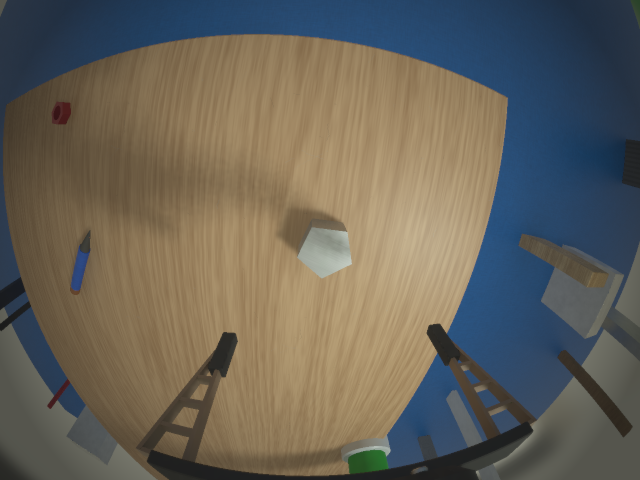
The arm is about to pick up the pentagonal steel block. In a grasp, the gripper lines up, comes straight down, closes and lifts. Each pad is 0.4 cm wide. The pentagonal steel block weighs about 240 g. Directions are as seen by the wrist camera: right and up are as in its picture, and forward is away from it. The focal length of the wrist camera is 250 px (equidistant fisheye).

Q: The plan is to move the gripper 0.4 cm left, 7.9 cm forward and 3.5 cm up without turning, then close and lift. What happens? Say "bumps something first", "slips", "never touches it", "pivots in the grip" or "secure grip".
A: slips

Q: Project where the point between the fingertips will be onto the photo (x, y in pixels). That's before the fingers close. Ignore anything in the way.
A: [324, 261]
